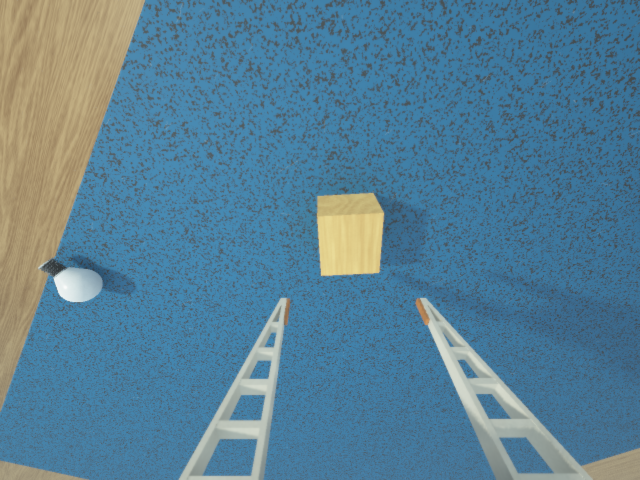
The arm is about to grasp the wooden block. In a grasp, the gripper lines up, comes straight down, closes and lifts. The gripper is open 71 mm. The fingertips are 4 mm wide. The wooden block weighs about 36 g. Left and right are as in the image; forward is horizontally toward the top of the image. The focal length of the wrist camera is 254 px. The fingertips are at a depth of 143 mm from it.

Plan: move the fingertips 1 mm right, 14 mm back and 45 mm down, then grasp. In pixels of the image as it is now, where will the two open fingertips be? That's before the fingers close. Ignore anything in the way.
(298, 271) and (393, 271)

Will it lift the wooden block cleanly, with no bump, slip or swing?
No.

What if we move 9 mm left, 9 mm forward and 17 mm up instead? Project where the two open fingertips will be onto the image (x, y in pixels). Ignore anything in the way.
(267, 311) and (412, 311)

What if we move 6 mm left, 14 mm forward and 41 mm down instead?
(285, 241) and (390, 241)
